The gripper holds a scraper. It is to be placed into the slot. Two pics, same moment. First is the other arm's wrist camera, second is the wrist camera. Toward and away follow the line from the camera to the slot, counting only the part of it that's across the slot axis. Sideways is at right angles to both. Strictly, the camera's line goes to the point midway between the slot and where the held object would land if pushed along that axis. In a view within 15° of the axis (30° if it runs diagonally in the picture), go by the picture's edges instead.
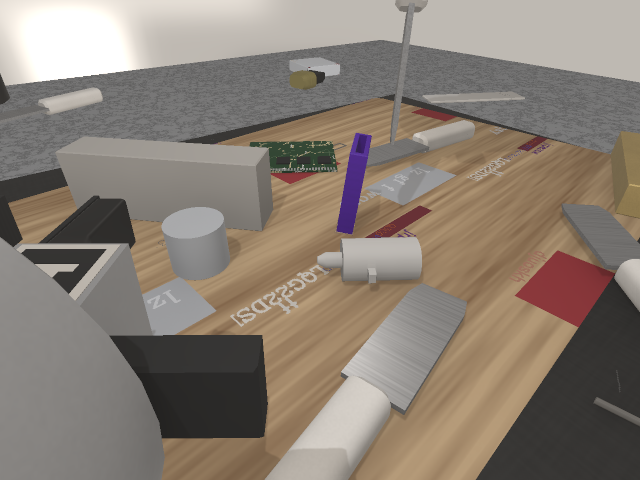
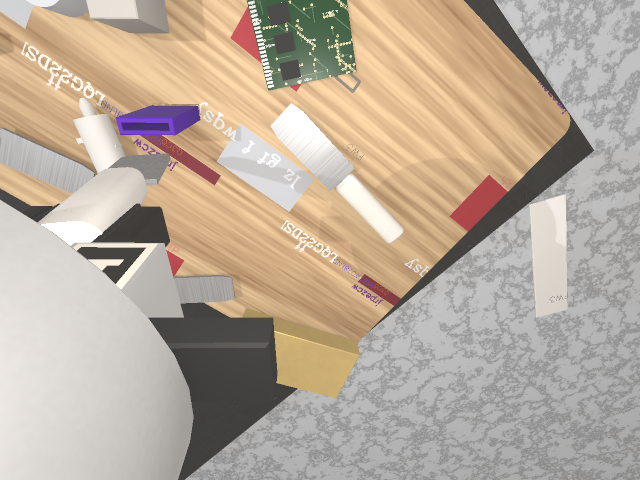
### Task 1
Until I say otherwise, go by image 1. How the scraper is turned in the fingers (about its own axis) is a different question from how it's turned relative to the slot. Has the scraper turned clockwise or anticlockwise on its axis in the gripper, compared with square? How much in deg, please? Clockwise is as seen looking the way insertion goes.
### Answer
anticlockwise, 1 degree
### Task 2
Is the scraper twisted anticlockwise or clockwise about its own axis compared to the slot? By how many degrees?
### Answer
0 degrees
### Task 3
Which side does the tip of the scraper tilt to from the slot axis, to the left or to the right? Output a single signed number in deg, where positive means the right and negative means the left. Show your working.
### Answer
Tip at [391, 143]
50 mm back along its center line: [408, 23]
If it were straight, that would be at [420, 22]
The difference has a component of 10.5 px to the left
At about 2.46 px/mm, that's 10.5 / 2.46 = 4.3 mm
Its tail end leans asin(4.3 / 50) = 5° that way, so its tip points to the right
Answer: +5
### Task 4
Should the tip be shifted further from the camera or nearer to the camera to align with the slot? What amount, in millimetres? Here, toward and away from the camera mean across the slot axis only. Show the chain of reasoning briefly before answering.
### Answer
Image 1: tip at [391, 143], slot at [361, 143]
Image 2: tip at [148, 155], slot at [145, 126]
Let g be the gap along the axis, d the offset away from image 1's camera, and s the offset to the right in image 1
s ≈ 13.8 mm
In image 1 it looks 2.6 mm out along the axis: 0.94 g + 0.35 d - 0.01 s = 2.6
In image 2 it looks 6.4 mm out along the axis: 0.47 g - 0.81 d + 0.35 s = 6.4
Solving: g = 3.0 mm, d = -0.2 mm
Answer: further, 0.2 mm
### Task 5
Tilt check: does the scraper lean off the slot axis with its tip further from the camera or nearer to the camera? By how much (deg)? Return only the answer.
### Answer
nearer, 16 degrees
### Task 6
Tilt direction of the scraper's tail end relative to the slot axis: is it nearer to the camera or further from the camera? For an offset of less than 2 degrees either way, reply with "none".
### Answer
further
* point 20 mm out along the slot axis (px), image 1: [369, 101]
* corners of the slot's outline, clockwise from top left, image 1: [359, 134], [367, 135], [363, 153], [355, 152]
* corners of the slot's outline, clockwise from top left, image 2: [120, 122], [168, 122], [170, 130], [123, 130]
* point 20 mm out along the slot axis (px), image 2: [125, 135]
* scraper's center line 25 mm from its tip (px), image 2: [139, 166]
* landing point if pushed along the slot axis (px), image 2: [151, 153]
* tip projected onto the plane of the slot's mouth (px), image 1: [390, 149]
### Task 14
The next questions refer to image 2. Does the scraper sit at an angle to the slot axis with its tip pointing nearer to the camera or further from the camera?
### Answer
further
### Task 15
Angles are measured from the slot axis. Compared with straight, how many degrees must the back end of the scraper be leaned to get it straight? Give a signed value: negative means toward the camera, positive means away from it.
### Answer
+16°
